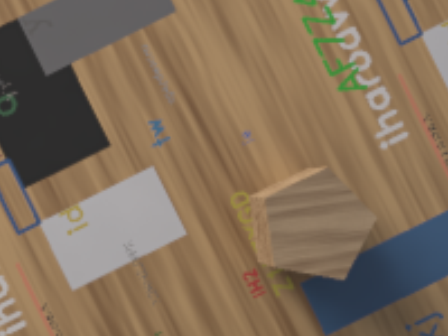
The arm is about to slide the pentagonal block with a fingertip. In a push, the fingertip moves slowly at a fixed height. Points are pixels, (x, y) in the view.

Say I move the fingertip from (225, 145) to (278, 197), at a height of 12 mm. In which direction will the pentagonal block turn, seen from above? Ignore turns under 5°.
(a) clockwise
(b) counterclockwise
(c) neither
c
